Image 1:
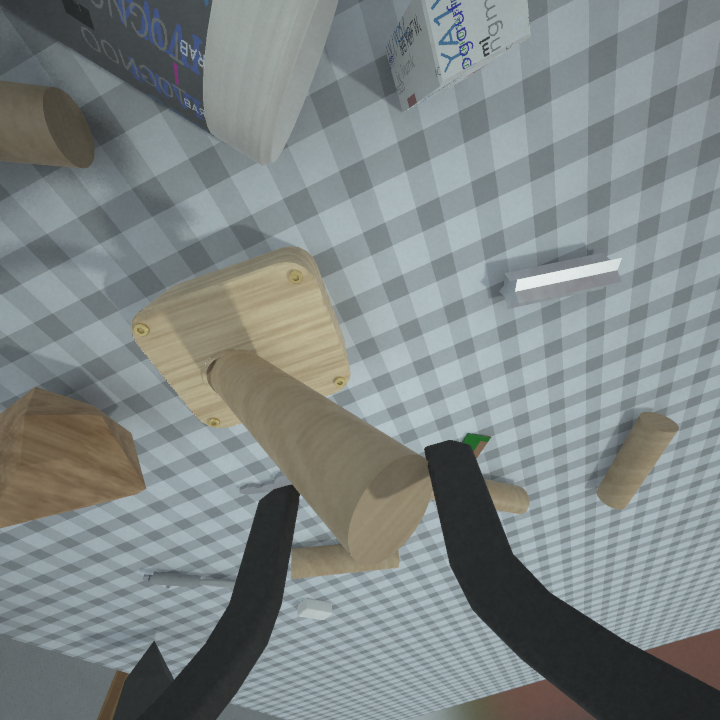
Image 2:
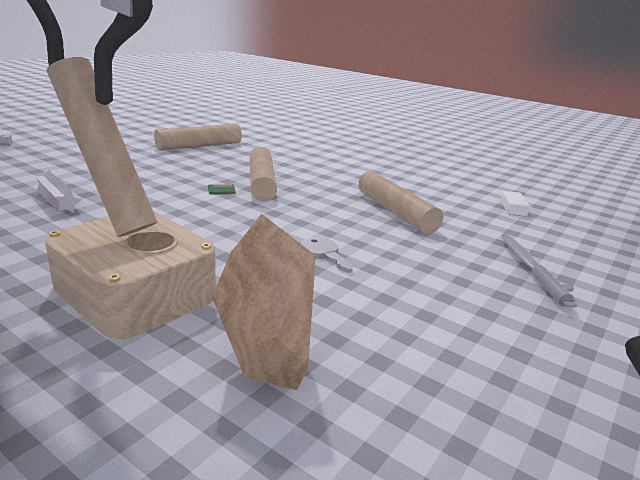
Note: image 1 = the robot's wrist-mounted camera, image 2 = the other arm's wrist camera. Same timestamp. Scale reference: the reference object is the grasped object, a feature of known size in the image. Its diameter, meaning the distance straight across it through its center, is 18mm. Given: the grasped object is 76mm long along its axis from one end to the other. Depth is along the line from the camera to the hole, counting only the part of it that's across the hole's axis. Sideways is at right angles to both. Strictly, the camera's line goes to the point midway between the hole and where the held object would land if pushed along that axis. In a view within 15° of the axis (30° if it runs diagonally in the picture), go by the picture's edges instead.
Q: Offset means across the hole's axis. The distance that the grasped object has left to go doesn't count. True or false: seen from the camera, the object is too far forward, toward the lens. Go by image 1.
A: True

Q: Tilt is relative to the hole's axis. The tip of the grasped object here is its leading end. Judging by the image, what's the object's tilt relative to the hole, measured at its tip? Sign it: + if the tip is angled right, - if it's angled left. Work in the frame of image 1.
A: -22°

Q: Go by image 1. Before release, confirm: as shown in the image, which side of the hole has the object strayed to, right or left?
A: Right

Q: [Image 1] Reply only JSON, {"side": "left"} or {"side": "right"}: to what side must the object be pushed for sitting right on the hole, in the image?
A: {"side": "left"}

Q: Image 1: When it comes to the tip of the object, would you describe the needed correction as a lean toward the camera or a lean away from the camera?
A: Toward

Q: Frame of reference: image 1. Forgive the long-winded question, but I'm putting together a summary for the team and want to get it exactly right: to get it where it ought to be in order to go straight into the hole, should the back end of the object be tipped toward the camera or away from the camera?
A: Away
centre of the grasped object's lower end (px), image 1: (239, 375)
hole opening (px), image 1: (235, 378)
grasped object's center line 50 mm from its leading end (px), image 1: (311, 437)
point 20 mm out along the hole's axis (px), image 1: (221, 415)
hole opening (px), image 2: (151, 241)
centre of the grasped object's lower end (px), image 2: (138, 229)
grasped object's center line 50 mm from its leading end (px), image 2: (92, 122)
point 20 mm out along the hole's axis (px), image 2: (147, 199)
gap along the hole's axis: 5.1 mm
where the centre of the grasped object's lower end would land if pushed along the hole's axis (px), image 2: (138, 239)
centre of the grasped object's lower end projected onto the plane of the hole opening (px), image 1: (242, 367)

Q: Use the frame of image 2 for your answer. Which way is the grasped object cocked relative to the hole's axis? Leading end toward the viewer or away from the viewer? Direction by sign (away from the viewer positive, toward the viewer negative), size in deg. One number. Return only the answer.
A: -29

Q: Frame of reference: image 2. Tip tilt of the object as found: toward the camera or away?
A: As found, the tip is tilted 29° toward the camera.

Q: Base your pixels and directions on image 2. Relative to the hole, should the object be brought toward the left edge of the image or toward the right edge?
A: It should be brought toward the right edge.

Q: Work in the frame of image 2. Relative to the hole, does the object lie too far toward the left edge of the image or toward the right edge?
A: It lies too far toward the left edge.
